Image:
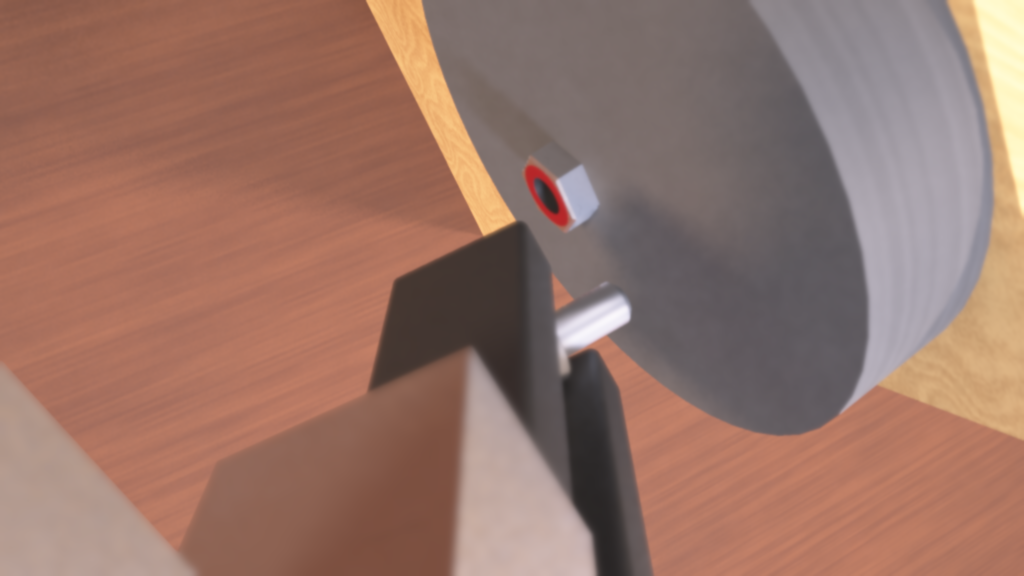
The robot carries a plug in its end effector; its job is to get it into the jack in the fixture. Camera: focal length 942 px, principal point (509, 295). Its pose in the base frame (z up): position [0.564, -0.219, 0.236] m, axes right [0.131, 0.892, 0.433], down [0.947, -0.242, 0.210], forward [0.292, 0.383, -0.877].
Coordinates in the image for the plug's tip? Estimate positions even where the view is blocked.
(621, 299)
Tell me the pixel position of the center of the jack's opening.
(546, 196)
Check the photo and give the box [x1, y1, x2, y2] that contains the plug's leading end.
[611, 285, 630, 313]
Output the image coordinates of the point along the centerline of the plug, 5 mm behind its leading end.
(587, 318)
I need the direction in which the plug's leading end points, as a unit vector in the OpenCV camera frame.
[0.84, -0.46, 0.29]
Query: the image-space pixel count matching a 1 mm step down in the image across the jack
6.8
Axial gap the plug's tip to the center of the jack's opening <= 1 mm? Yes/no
No
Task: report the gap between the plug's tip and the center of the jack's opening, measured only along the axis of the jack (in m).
0.008 m
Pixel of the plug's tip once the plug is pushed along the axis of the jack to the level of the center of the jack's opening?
(673, 263)
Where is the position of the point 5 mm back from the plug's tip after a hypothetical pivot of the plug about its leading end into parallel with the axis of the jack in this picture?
(589, 321)
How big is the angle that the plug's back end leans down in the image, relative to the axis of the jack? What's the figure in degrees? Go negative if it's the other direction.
-5
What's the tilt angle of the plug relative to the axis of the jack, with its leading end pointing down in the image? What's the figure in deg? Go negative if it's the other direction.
5
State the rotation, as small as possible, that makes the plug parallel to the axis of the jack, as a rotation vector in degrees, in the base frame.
[-1, 0, 5]
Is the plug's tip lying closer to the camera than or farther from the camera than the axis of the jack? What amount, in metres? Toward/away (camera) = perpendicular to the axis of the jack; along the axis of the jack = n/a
Closer, 0.024 m
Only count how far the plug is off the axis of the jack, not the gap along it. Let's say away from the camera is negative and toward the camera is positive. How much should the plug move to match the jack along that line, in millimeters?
-24 mm
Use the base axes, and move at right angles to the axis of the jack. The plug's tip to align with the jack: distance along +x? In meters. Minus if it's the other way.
-0.005
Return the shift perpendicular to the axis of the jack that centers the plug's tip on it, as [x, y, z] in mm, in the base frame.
[-5.4, -1.8, -28.8]
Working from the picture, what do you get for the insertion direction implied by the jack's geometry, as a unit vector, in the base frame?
[-0.32, 0.95, 0.00]
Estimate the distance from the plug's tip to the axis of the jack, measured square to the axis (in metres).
0.029 m
